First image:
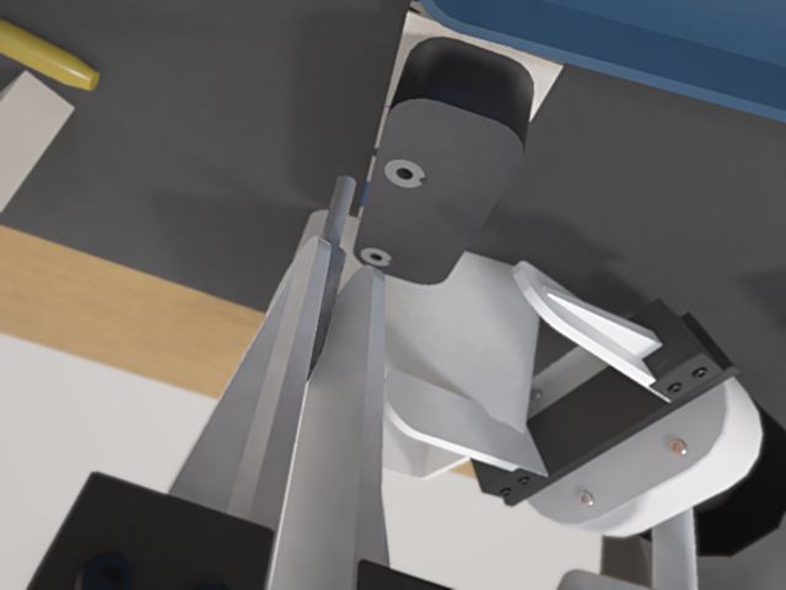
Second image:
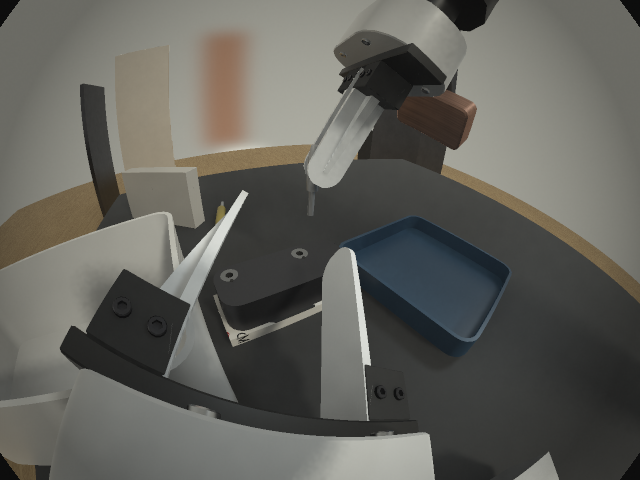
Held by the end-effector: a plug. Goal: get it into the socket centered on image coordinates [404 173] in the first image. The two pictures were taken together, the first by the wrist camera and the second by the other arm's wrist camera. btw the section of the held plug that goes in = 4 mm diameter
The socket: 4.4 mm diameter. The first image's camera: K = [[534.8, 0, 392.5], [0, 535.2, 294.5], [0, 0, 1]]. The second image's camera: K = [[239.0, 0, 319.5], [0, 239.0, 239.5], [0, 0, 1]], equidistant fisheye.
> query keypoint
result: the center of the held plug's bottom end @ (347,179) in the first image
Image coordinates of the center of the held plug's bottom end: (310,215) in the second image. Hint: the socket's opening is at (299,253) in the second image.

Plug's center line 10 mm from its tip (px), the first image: (336,218)
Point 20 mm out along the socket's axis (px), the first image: (385,239)
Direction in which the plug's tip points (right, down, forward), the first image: [0.18, -0.88, 0.43]
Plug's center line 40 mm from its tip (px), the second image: (315,153)
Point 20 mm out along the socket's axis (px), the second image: (299,224)
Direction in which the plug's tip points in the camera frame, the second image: [-0.09, 0.81, 0.58]
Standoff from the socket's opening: 17 mm
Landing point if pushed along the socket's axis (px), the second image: (309,238)
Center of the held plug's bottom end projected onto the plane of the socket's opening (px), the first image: (368,120)
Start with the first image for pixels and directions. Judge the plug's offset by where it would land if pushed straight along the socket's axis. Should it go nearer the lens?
No
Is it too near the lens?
Yes
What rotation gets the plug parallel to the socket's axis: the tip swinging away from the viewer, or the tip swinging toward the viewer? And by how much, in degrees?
0°
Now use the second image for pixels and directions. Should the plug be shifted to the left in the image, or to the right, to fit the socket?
It should be shifted to the left.
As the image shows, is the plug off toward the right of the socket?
Yes
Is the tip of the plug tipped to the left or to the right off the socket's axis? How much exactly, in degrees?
Left, 1°
